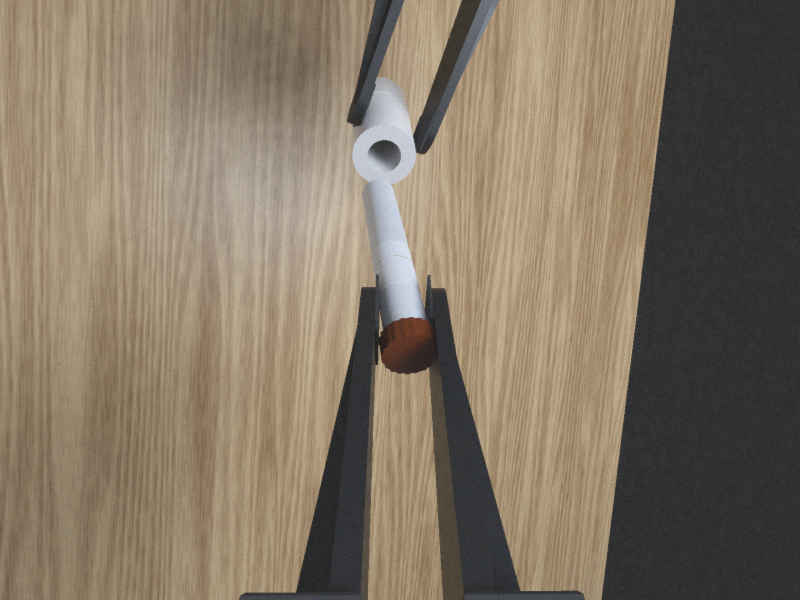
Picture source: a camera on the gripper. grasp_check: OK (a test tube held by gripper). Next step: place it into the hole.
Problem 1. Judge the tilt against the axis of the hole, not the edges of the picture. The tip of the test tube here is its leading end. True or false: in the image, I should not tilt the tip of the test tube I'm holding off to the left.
True
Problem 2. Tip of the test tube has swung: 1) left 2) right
1
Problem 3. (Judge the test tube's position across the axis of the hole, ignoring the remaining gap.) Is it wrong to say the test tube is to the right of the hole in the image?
Yes
